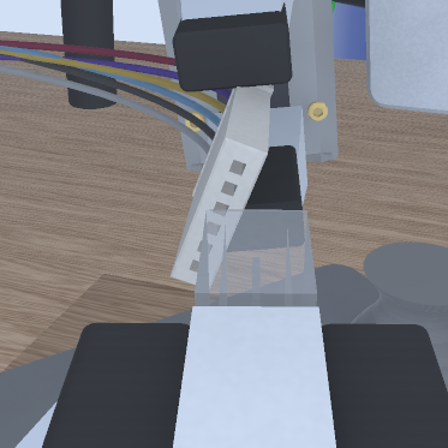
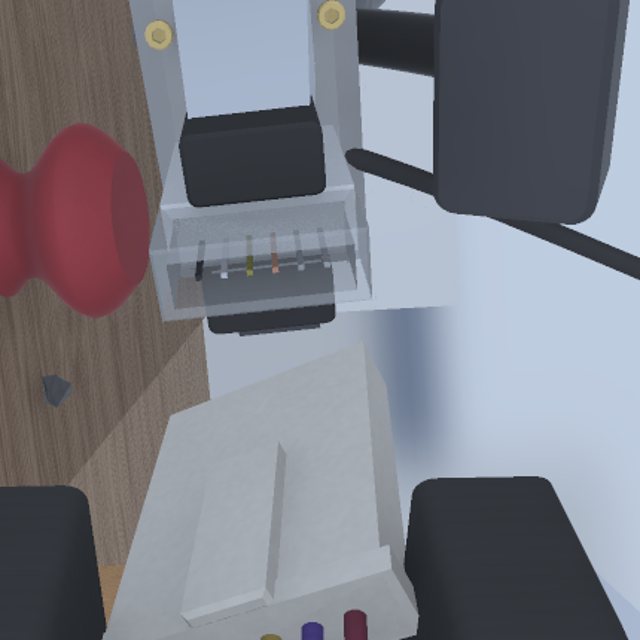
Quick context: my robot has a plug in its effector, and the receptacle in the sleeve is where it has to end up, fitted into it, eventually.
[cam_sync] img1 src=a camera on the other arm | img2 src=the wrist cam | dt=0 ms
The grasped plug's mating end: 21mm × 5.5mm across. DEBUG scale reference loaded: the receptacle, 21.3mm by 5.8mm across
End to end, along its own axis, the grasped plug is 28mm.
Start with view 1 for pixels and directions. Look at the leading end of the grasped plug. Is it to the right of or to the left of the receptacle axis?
Left

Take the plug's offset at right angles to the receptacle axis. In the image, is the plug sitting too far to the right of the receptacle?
No

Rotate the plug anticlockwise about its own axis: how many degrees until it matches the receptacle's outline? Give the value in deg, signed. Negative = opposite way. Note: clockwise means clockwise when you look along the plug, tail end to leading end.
-21

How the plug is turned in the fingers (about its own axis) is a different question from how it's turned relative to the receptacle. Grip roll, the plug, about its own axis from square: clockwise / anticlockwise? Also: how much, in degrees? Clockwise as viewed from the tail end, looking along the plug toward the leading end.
27 deg anticlockwise

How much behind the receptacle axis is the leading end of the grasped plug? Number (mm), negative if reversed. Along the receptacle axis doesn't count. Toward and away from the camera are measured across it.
-0.1

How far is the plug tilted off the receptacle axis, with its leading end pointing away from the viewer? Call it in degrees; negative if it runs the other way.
-5

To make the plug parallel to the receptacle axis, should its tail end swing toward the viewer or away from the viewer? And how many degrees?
5 deg toward
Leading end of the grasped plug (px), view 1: (216, 218)
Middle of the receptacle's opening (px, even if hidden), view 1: (255, 310)
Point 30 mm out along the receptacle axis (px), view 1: (257, 171)
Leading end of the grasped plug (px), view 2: (276, 399)
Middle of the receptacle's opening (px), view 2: (262, 277)
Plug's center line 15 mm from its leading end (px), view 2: (265, 505)
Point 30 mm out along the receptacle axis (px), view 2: (271, 448)
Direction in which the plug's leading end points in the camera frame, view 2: [0.07, -0.46, 0.89]
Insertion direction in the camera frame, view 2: [-0.03, -0.48, 0.88]
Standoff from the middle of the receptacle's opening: 16.6 mm
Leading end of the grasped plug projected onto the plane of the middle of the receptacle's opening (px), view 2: (270, 314)
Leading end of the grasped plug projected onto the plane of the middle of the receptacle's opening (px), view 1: (206, 307)

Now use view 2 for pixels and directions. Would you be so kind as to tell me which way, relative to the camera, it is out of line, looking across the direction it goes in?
Away from the camera

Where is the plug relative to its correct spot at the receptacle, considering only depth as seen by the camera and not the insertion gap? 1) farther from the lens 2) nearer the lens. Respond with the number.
1
